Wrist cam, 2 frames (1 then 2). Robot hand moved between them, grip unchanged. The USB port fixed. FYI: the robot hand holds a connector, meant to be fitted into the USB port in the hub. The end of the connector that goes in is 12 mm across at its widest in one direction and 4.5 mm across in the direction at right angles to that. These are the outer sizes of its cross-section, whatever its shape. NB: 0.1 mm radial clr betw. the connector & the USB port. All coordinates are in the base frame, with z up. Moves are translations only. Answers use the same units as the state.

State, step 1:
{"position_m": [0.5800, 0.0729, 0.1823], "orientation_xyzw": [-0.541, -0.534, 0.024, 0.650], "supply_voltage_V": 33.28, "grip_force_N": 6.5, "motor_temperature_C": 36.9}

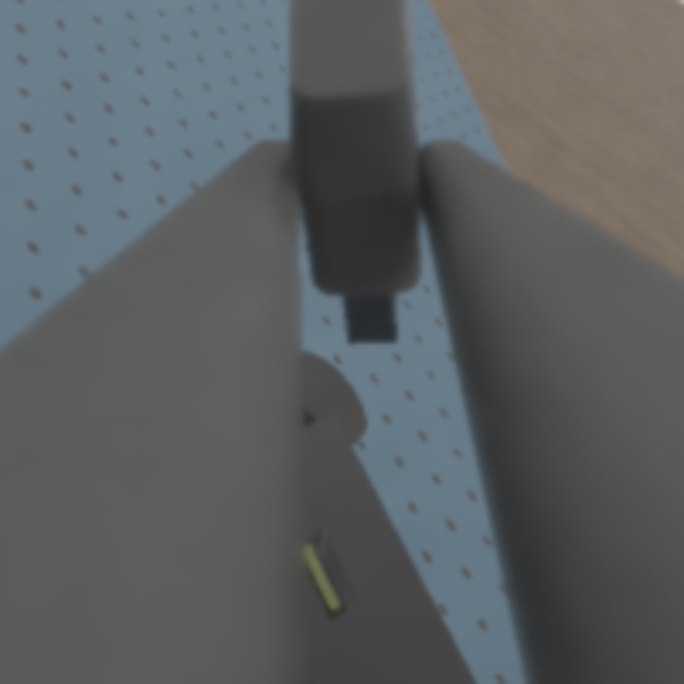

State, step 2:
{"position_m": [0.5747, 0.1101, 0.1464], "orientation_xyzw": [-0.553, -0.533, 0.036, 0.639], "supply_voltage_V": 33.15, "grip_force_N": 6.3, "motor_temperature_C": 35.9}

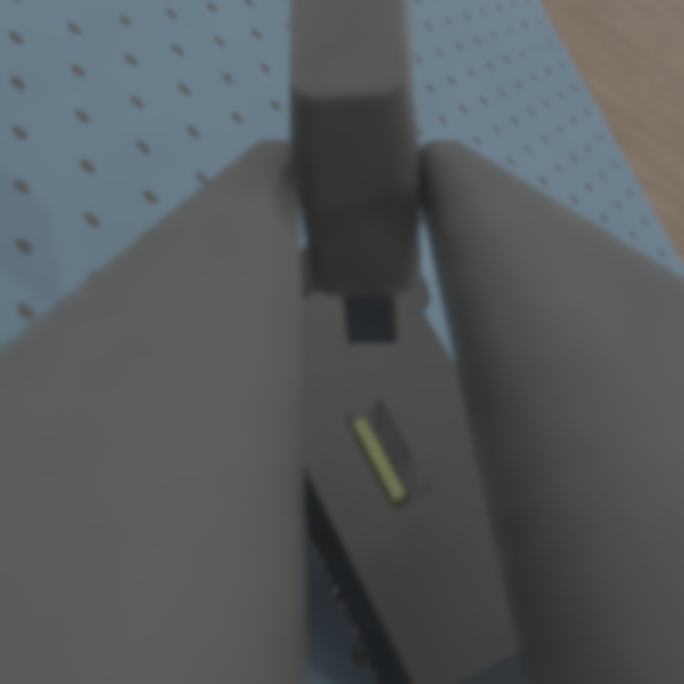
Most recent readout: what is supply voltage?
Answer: 33.15 V
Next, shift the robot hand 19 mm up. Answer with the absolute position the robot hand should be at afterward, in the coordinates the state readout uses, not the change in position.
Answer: [0.5747, 0.1101, 0.1654]
